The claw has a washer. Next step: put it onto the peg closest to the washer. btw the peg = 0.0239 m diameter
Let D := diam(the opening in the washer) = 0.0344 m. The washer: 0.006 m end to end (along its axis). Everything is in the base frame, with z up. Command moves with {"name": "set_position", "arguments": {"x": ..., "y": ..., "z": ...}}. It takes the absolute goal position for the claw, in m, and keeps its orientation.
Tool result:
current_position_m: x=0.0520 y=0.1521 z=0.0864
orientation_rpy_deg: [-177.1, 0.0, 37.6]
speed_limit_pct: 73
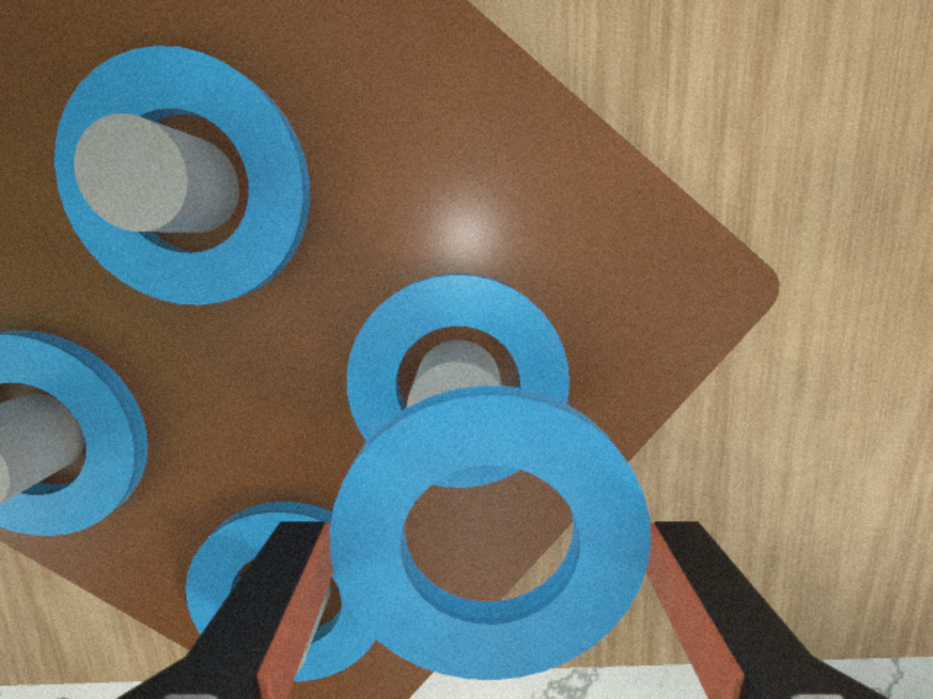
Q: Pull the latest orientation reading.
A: [-177.1, 0.0, 37.6]
